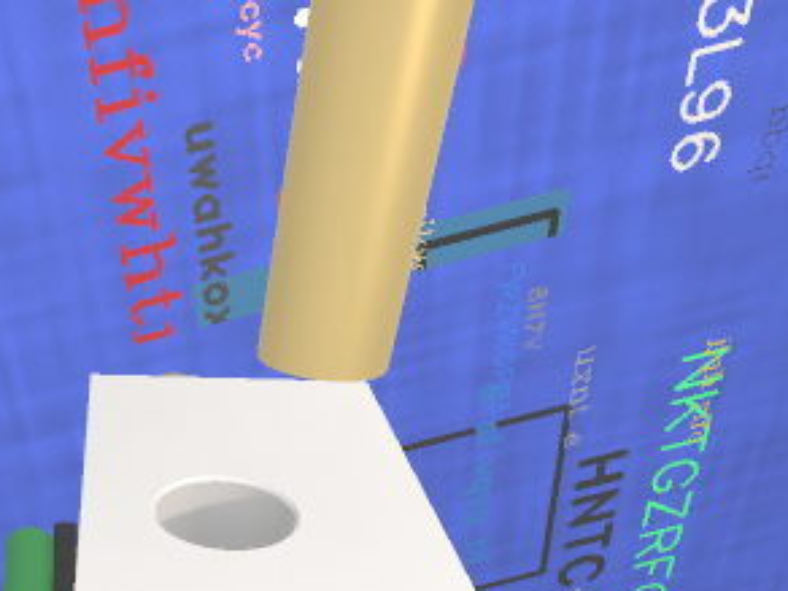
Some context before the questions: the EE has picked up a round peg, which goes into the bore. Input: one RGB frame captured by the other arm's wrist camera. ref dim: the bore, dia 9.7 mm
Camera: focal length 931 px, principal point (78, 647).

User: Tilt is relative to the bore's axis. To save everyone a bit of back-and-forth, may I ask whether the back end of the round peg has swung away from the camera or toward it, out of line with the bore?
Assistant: Away

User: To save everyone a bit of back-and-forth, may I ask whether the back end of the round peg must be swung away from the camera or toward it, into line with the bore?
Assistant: Toward

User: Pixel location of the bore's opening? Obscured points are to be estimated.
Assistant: (224, 510)

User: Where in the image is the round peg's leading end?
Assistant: (321, 359)

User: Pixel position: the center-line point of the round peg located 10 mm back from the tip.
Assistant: (356, 181)

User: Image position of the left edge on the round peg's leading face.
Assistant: (257, 352)

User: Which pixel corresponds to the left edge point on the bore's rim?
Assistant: (155, 502)

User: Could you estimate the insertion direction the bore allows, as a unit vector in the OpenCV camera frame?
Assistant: [-0.01, 0.79, 0.62]

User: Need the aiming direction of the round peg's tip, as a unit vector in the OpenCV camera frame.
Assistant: [-0.04, 0.82, 0.58]

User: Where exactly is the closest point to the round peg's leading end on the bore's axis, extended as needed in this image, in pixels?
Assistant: (244, 358)

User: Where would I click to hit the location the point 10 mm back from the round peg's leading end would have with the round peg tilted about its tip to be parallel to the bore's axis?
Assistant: (353, 182)

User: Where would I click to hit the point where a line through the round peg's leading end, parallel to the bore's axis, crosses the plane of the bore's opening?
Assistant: (294, 511)
